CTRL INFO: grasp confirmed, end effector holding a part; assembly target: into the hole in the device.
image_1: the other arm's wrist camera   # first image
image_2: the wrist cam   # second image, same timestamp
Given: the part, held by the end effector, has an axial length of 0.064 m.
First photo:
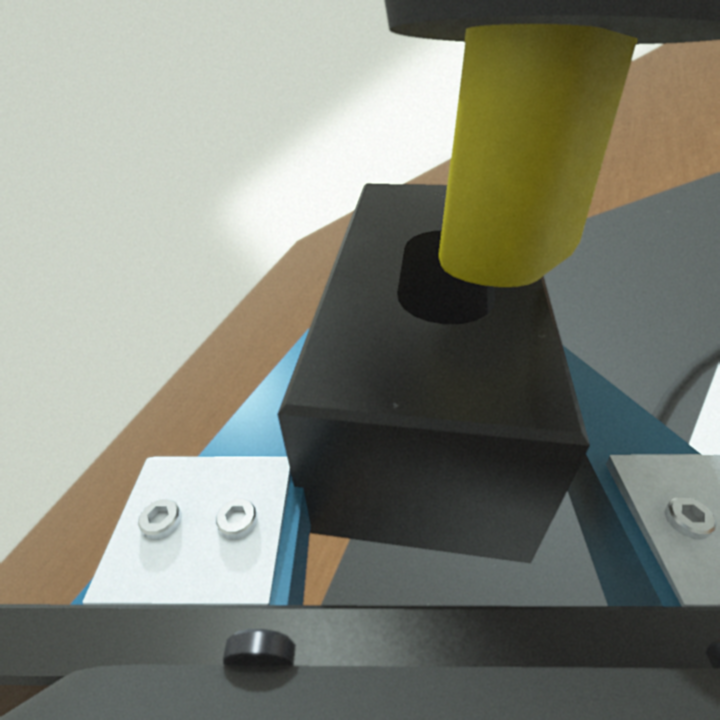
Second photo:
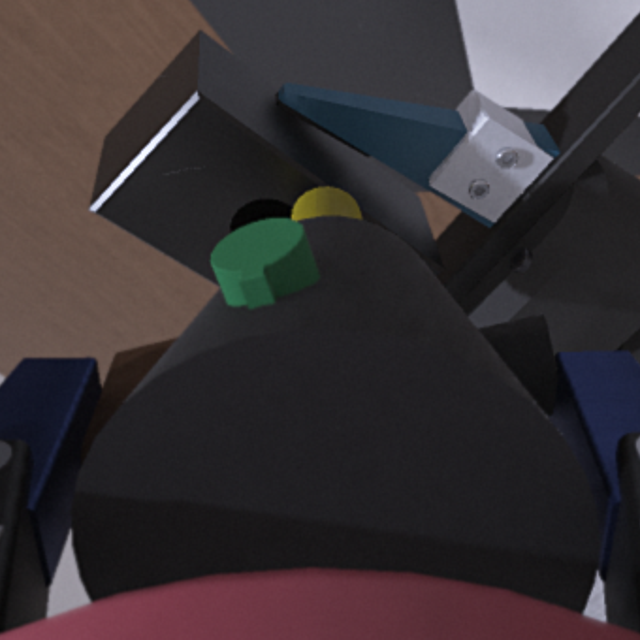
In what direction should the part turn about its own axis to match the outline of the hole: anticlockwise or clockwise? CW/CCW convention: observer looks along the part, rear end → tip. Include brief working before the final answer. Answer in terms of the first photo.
Across its tip, its midline runs from [470, 245] to [555, 266]
Matched to the hole, that would run from [465, 252] to [557, 259]
So it's rolled about 31° clockwise
So: Anticlockwise
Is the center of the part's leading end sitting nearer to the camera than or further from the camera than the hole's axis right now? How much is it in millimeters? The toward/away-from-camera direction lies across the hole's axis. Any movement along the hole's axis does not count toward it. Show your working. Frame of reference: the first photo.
The first photo: tip at [510, 255], hole at [446, 270]
The second photo: tip at [335, 243], hole at [290, 243]
Let g be the gap along the axis, d the offset away from the first photo's camera, and s the offset to the right in the first photo
s ≈ 7.5 mm
In the first photo it looks 2.3 mm out along the axis: 0.86 g + 0.51 d - 0.04 s = 2.3
In the second photo it looks 0.8 mm out along the axis: 0.61 g - 0.64 d - 0.47 s = 0.8
Solving: g = 4.5 mm, d = -2.5 mm
So: Nearer, 2.5 mm
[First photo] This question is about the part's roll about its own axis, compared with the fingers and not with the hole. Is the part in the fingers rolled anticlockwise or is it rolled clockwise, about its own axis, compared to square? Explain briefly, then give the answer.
Across its tip, its midline runs from [470, 245] to [555, 266]
Square in the fingers, that would run from [477, 243] to [549, 269]
So it's rolled about 15° anticlockwise
So: Anticlockwise
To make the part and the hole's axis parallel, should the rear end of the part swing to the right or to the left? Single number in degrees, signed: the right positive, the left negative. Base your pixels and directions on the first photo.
0
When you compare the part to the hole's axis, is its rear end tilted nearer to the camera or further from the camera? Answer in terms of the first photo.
Further
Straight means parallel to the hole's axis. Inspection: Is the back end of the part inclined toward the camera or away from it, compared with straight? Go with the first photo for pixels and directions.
The back end is inclined 10° away from the camera.
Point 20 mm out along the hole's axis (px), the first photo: [464, 102]
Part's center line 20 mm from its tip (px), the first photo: [552, 52]
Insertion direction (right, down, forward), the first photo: [0.03, 0.75, 0.67]
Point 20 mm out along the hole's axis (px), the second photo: [299, 323]
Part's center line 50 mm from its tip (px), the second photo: [337, 460]
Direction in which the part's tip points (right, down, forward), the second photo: [-0.01, -0.44, 0.90]
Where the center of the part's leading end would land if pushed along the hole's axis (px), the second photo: [332, 227]
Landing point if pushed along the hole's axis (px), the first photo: [503, 287]
